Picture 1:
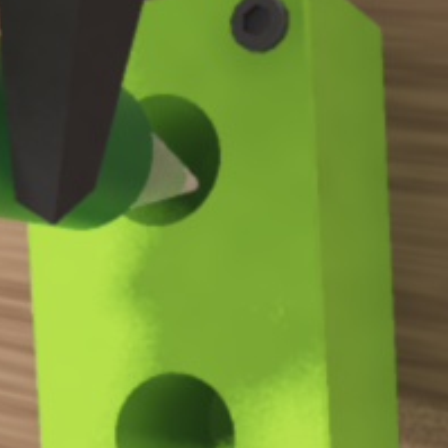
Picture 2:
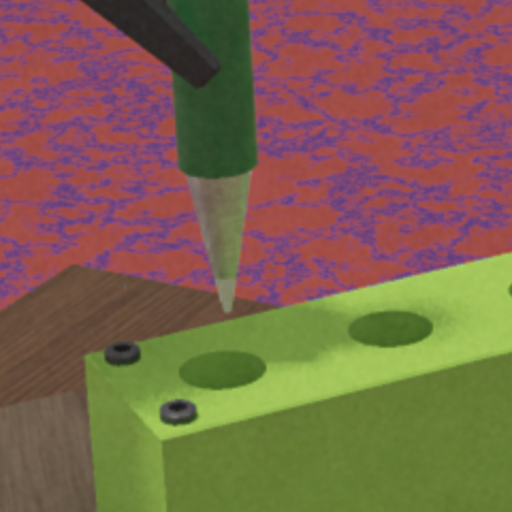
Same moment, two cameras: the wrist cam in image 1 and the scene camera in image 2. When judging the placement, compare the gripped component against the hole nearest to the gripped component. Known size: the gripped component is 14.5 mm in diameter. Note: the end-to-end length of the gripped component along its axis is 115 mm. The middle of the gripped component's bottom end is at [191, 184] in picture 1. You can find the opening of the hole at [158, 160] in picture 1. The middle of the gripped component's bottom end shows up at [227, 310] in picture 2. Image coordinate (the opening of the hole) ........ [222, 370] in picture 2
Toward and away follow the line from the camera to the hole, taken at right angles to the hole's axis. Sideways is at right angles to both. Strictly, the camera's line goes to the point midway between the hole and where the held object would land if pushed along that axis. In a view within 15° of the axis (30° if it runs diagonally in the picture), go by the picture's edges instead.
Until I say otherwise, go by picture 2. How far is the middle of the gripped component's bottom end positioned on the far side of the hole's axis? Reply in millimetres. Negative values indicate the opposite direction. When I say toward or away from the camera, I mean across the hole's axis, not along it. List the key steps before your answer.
Picture 2: leading end at [227, 310], hole at [222, 370]
Picture 1: leading end at [191, 184], hole at [158, 160]
Let g be the gap along the axis, d the offset away from picture 2's camera, and s the offset to the right in picture 2
s ≈ 1.6 mm
In picture 2 it looks 10.7 mm out along the axis: 0.9 g + 0.44 d = 10.7
In picture 1 it looks -4.4 mm out along the axis: 0.4 g - 0.92 d - 0.01 s = -4.4
Solving: g = 7.9 mm, d = 8.2 mm
Final answer: 8.2
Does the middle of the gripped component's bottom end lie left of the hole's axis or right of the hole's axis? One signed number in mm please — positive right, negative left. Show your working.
Leading end at [227, 310], hole at [222, 370]
Gap along the axis ≈ 7.9 mm
Pushed straight in, it lands at [230, 349]
Its miss has a component of 8.7 px right
Scale that way ≈ 5.51 px/mm
Offset = 8.7 / 5.51 = 1.6 mm
Final answer: 1.6
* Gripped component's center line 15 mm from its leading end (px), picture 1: [140, 169]
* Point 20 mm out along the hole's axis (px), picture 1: [88, 139]
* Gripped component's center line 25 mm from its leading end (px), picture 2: [219, 183]
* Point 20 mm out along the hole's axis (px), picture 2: [216, 268]
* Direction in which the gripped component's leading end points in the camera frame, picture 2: [0.05, 0.95, 0.32]
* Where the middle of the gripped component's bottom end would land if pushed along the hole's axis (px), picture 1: [215, 190]
